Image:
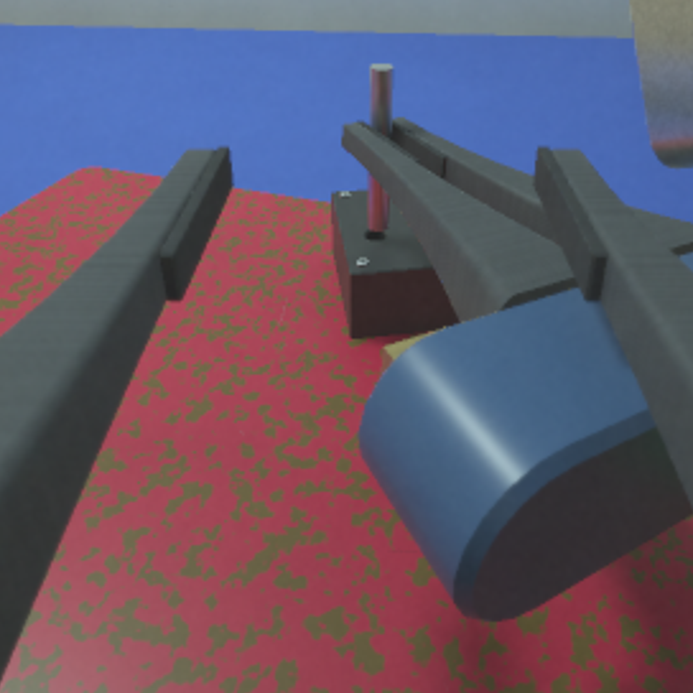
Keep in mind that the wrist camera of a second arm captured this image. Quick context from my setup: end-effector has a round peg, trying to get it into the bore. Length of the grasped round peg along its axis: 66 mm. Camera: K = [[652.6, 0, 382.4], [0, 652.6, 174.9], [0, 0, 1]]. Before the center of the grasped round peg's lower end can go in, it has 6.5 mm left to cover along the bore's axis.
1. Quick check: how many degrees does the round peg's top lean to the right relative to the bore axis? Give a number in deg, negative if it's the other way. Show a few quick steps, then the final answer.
Bottom at (378, 226)
50 mm back along its center line: (380, 108)
If it were straight, that would be at (381, 108)
The difference has a component of 0.4 px to the left
At about 2.73 px/mm, that's 0.4 / 2.73 = 0.1 mm
Its top leans asin(0.1 / 50) = 0° that way
Final answer: 0
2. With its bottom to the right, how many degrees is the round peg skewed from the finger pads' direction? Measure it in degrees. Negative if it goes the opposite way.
3
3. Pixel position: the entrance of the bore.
(375, 234)
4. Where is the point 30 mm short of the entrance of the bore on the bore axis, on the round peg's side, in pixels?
(377, 168)
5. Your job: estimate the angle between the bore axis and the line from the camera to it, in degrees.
59
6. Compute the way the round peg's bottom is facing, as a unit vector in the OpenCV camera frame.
[-0.02, 0.90, 0.44]
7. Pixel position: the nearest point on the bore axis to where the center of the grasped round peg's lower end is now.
(375, 220)
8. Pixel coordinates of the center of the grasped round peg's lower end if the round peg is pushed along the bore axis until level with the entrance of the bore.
(378, 240)
